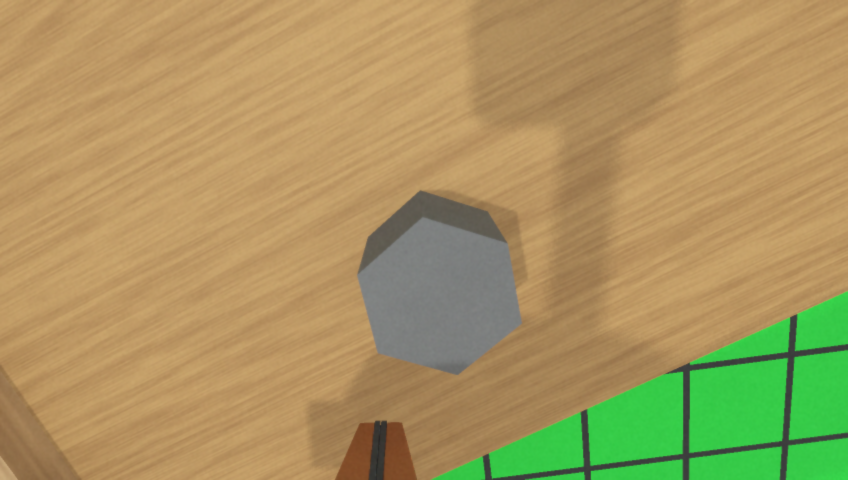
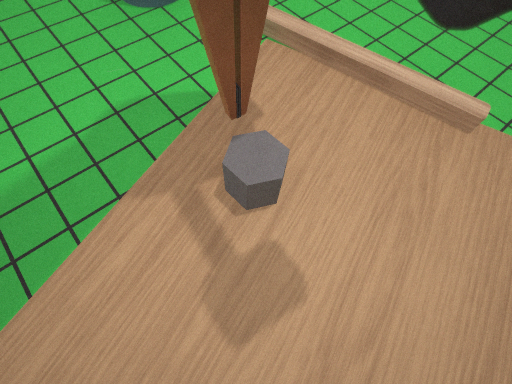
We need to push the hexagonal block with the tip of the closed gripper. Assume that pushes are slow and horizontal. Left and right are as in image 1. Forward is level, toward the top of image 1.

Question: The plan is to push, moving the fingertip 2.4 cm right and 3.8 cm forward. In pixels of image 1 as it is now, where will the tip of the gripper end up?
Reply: [462, 319]

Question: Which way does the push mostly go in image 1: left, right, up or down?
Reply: up

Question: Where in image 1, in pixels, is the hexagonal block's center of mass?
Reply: [437, 276]

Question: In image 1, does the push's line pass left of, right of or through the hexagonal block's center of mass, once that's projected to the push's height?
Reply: Right of it

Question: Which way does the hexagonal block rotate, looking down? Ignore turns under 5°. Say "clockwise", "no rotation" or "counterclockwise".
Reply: counterclockwise

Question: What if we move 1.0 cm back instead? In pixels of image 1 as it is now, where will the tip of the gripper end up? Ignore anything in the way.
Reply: [382, 458]
